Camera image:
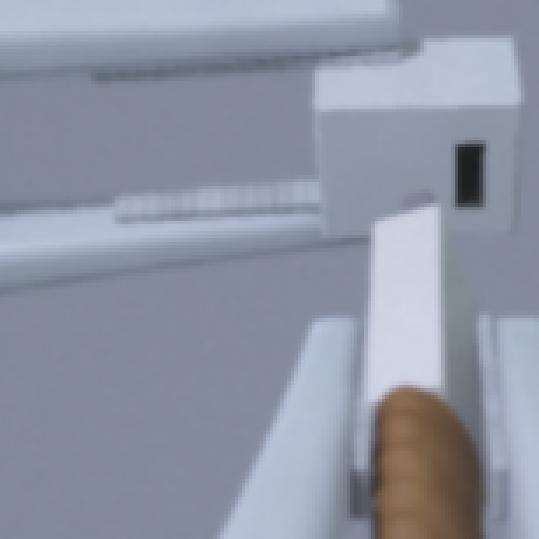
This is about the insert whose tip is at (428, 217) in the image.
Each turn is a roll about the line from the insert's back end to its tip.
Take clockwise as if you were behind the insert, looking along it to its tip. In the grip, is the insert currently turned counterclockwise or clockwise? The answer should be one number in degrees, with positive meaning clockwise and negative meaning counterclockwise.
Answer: -18.1
